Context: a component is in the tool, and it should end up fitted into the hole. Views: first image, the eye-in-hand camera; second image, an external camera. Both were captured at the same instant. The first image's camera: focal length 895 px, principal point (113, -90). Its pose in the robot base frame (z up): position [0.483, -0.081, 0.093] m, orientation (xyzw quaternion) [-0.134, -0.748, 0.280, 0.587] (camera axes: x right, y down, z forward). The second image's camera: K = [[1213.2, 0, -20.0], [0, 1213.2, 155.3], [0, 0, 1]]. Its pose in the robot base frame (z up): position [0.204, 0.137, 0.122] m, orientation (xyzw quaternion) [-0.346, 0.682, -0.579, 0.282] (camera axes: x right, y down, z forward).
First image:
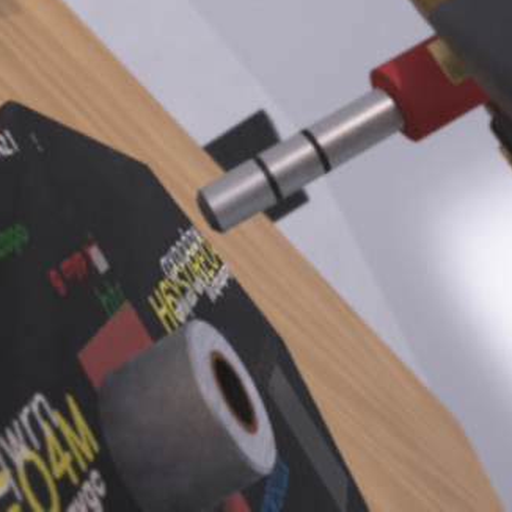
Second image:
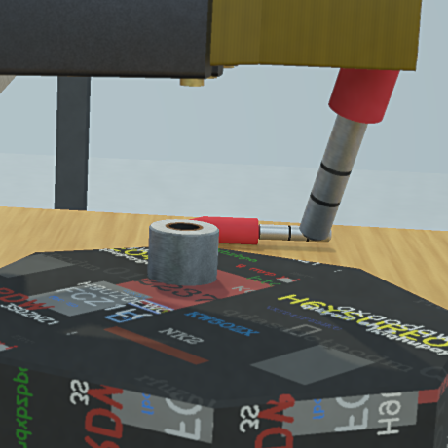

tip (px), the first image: (204, 214)
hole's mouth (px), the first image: (233, 391)
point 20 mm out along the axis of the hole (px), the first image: (401, 291)
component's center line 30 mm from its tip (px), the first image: (394, 105)
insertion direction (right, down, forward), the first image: [-0.80, 0.58, 0.15]
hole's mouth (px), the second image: (184, 226)
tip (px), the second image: (312, 235)
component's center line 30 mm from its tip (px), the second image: (355, 110)
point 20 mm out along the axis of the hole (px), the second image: (188, 137)
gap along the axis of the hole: 0.1 cm
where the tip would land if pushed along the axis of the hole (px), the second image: (312, 239)
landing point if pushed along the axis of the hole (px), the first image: (198, 218)
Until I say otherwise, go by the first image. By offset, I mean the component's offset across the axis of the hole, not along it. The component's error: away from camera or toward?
Away from the camera.
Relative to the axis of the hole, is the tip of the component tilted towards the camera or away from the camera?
towards
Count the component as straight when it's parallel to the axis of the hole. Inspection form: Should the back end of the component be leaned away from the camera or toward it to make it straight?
The back end should be leaned 20° toward the camera.
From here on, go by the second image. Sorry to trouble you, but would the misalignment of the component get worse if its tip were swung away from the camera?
Yes
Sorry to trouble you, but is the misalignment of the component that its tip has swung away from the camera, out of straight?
Yes
